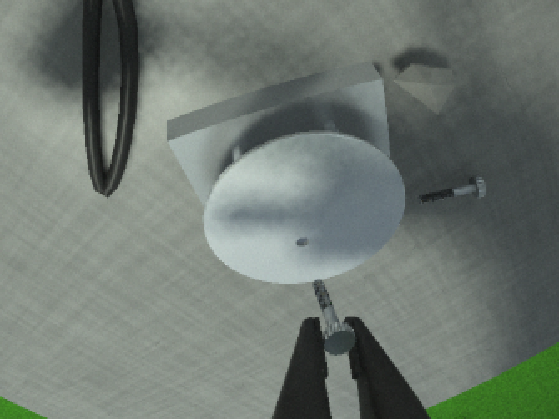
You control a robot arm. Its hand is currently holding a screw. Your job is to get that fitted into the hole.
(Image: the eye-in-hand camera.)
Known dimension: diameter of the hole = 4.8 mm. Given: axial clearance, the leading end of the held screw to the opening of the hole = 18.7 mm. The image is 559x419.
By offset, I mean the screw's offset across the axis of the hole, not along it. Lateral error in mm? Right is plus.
2 mm

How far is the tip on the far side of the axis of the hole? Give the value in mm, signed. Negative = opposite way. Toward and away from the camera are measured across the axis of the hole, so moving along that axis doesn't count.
1

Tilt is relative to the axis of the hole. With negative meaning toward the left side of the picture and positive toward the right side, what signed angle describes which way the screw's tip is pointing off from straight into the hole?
-5°

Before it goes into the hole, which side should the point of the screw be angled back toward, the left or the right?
It should be angled back toward the right.

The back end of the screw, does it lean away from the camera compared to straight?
No

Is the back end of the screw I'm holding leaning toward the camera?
Yes.
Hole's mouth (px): (302, 242)
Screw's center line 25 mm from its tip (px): (336, 332)
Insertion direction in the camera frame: [-0.02, -0.81, 0.59]
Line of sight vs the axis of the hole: 50 degrees
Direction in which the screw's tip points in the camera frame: [0.00, -0.56, 0.83]
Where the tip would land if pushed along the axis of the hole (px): (308, 242)
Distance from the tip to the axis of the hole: 2 mm
